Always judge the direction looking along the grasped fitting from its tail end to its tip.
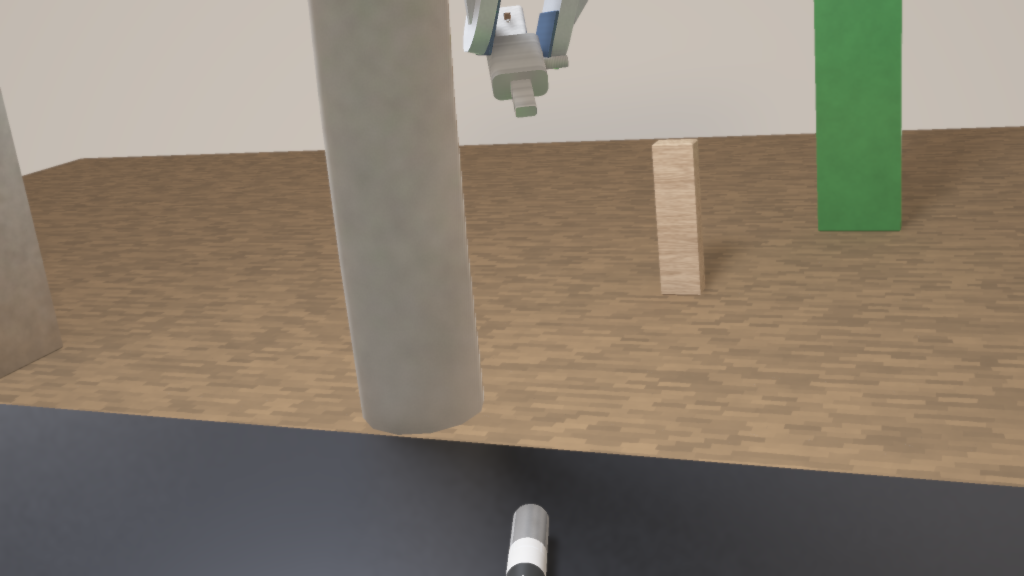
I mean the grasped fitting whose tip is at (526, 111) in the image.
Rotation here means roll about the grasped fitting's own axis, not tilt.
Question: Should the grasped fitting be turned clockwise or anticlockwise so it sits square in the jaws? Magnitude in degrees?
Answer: 19° anticlockwise

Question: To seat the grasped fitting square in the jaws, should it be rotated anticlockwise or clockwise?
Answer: Anticlockwise
